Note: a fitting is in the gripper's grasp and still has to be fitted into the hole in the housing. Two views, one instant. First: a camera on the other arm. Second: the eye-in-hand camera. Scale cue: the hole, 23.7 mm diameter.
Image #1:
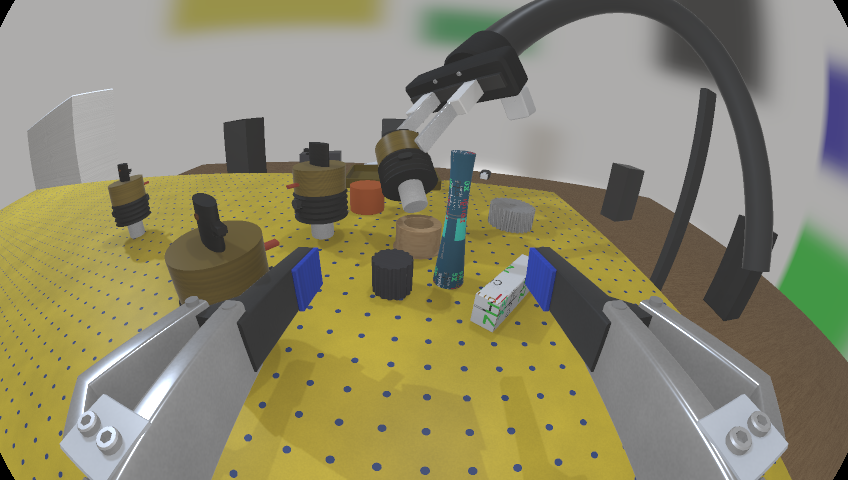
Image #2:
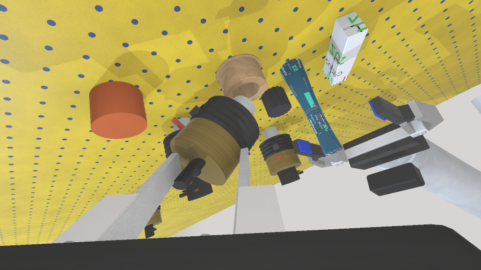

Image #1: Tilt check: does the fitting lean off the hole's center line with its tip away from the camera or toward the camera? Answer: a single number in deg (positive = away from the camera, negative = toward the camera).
-48
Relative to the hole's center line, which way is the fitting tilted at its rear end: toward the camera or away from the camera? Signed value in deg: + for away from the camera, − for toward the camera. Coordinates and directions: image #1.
48
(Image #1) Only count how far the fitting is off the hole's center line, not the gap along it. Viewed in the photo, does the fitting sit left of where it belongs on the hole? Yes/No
Yes
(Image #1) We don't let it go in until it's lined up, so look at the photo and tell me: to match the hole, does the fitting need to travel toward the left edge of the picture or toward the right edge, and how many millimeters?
Toward the right edge, 3.5 mm
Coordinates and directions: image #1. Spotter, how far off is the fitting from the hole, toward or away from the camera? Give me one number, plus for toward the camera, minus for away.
-3.9 mm
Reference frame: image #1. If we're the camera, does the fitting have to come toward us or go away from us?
toward us
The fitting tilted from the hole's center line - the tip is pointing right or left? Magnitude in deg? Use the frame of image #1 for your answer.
17° right
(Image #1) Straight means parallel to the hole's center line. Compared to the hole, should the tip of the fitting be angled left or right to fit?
Left.
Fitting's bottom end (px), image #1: (415, 207)
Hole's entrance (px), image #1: (419, 222)
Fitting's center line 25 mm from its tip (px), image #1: (408, 181)
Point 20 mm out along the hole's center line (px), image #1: (420, 199)
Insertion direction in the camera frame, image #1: [-0.07, 0.90, 0.44]
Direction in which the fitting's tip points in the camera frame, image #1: [0.24, 0.91, -0.35]
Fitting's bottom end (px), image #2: (244, 105)
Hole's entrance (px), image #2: (246, 92)
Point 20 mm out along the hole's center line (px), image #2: (254, 112)
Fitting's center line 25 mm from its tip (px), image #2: (228, 125)
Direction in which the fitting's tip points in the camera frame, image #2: [0.52, -0.68, 0.52]
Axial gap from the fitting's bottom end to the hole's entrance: 11.9 mm
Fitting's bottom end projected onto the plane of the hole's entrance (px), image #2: (240, 94)
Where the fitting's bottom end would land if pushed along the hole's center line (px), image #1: (414, 220)
